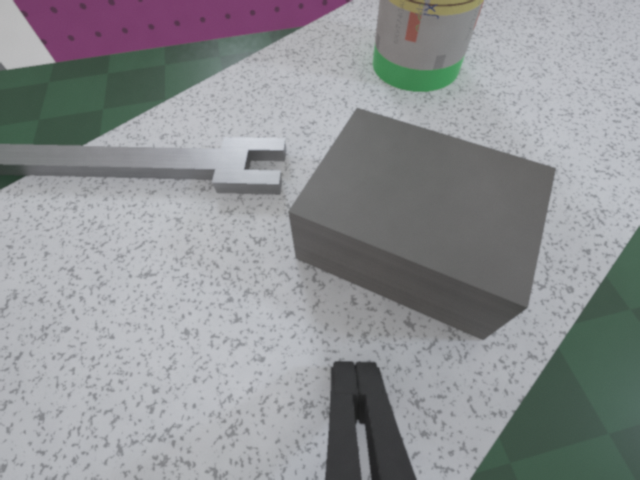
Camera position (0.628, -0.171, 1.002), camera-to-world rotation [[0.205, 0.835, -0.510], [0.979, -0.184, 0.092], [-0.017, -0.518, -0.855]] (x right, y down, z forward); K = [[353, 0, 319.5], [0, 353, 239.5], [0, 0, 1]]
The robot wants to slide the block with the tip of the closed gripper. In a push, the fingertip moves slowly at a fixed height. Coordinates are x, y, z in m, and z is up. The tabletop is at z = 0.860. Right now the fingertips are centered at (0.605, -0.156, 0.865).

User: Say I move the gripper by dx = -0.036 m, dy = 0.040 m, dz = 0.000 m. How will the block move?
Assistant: It slides, and turns counterclockwise by about 20° (seen from above).

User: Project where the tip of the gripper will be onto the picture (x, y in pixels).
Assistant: (422, 268)

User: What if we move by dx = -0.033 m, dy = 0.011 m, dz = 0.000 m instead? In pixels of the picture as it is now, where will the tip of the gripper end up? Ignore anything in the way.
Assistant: (360, 288)

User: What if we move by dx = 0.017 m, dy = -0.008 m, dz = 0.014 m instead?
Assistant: (345, 430)

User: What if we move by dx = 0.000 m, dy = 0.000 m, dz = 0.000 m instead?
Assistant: (354, 374)

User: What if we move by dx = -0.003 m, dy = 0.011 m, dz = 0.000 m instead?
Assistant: (379, 360)
